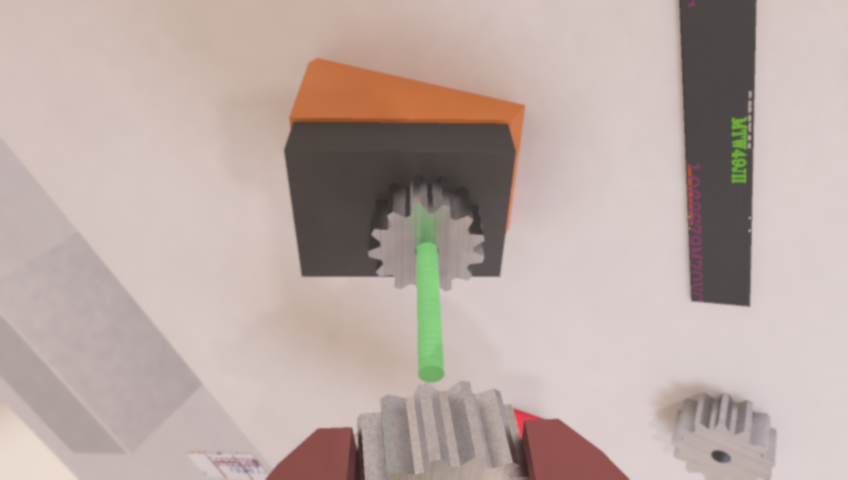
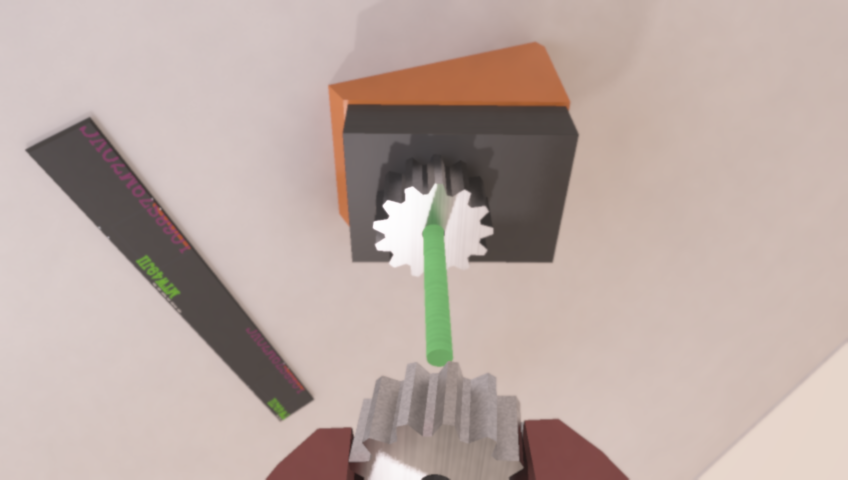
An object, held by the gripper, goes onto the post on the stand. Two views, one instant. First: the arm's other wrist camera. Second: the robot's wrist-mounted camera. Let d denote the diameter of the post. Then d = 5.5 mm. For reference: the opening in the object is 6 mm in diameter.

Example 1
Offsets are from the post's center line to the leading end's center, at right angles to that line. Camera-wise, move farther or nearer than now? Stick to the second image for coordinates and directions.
Nearer
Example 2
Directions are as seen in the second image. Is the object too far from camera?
Yes
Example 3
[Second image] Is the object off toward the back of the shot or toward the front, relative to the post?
Toward the back
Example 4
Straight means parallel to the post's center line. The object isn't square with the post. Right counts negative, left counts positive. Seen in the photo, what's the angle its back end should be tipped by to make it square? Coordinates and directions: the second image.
-6°
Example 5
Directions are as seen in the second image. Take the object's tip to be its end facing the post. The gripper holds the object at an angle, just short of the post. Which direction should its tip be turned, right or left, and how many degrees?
Left, 6 degrees
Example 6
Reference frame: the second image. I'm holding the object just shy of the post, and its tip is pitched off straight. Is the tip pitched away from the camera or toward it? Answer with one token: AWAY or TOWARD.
AWAY
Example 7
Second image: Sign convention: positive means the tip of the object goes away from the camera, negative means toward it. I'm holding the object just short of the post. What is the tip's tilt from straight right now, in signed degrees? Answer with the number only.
7
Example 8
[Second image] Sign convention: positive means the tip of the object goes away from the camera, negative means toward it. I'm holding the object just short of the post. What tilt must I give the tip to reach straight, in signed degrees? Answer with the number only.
-7
